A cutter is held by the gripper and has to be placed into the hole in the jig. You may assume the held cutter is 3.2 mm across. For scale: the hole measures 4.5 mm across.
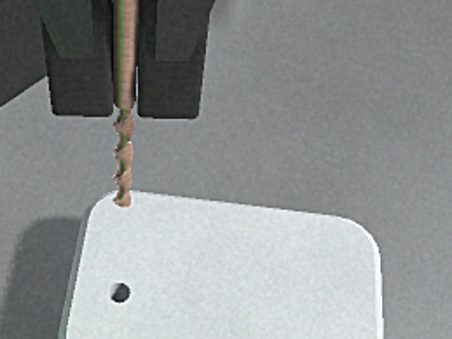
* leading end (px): (121, 202)
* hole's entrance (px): (119, 292)
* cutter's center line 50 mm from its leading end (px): (126, 10)
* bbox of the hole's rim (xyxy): [108, 282, 130, 302]
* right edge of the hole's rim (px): (130, 292)
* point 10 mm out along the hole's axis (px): (119, 270)
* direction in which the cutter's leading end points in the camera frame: [-0.03, 0.51, 0.86]
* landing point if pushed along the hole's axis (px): (121, 286)
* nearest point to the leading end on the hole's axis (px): (118, 210)
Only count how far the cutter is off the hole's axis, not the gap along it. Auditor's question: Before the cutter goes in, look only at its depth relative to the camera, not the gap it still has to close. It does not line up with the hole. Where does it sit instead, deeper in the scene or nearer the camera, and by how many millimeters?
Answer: Deeper in the scene, 1.4 mm
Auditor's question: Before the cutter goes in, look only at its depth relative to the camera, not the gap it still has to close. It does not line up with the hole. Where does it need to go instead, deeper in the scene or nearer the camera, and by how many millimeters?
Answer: Nearer the camera, 1.4 mm
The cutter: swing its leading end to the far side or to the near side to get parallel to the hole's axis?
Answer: near side
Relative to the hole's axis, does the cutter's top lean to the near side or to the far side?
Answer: near side
